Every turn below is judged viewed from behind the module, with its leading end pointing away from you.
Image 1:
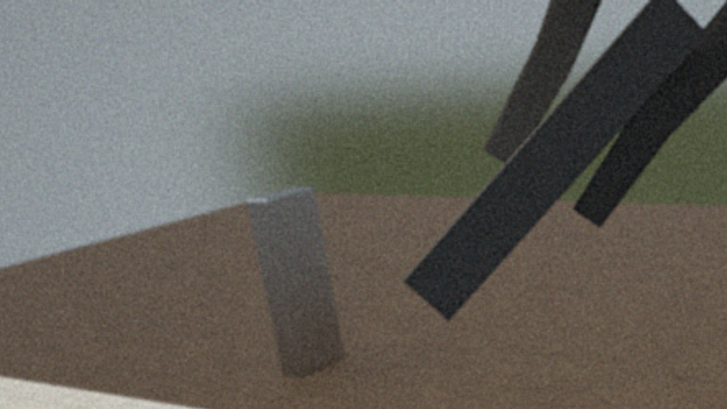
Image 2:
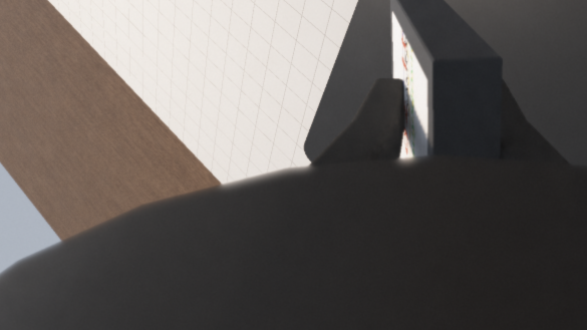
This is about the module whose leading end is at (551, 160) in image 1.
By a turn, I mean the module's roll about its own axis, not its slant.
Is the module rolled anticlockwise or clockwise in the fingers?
Anticlockwise
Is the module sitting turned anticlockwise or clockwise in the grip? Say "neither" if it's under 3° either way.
Anticlockwise
